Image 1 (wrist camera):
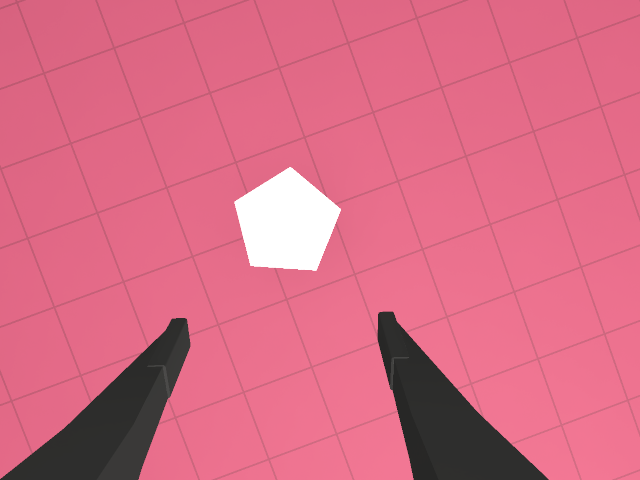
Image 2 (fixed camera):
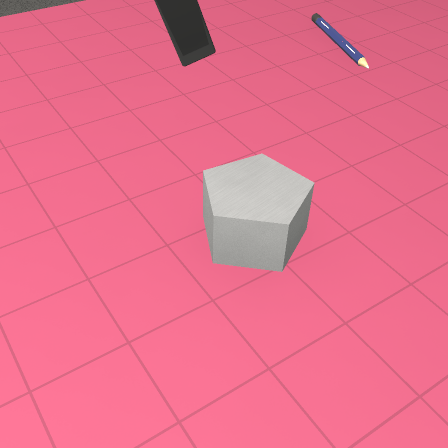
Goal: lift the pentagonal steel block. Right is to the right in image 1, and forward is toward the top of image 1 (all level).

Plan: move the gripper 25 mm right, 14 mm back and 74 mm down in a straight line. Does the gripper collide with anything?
No
